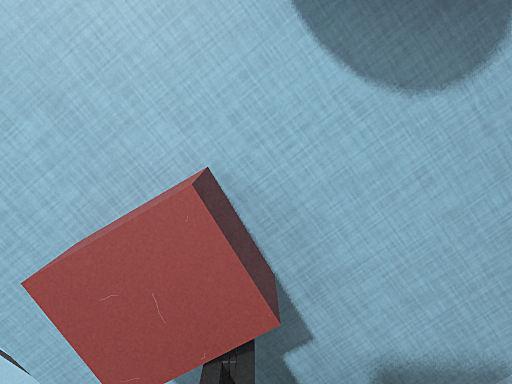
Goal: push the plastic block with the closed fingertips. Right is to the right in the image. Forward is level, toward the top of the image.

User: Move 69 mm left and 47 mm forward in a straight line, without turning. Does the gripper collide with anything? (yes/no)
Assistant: yes
